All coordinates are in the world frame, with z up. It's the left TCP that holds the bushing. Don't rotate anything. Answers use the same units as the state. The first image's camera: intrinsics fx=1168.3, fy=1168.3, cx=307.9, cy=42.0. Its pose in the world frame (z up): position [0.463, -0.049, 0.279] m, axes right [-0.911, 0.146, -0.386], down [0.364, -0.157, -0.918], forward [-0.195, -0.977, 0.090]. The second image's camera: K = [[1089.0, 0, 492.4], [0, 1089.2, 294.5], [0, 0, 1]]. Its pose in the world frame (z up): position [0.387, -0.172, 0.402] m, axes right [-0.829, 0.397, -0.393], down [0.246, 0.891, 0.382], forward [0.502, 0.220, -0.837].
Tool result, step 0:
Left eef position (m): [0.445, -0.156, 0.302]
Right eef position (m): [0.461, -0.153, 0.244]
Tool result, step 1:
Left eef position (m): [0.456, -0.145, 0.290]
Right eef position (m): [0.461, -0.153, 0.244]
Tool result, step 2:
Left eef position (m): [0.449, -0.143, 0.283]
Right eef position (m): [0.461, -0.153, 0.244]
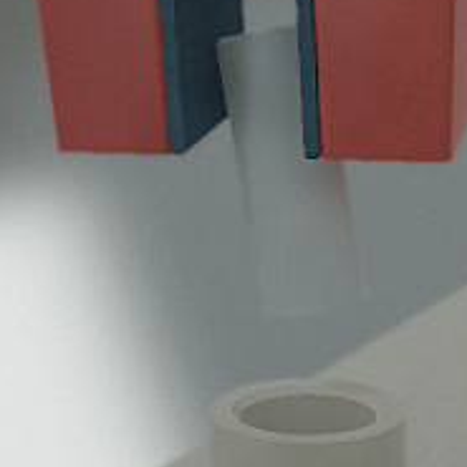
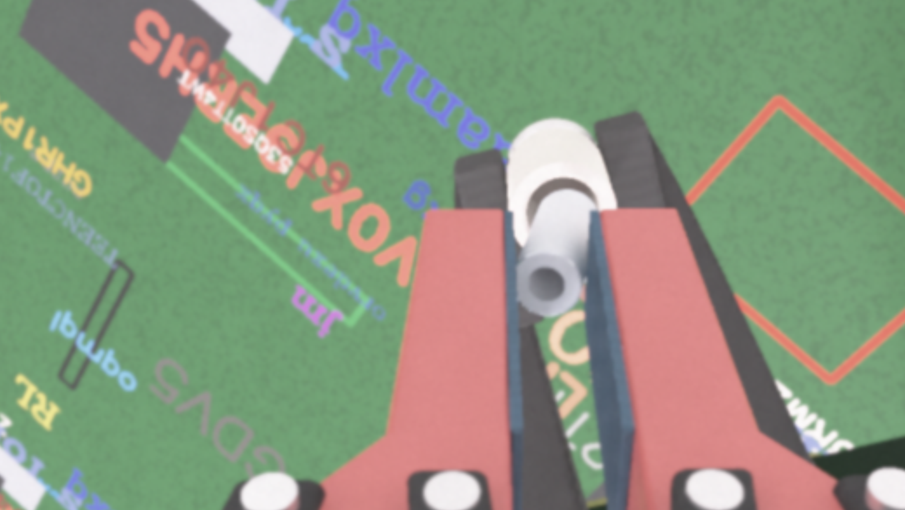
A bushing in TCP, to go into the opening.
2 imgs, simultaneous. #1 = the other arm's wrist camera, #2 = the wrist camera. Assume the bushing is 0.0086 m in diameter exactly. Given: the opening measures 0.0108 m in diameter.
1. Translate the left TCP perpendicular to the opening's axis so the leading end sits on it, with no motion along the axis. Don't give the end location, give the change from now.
[0.001, 0.002, 0.000]
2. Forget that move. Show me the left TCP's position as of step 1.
[0.456, -0.145, 0.290]
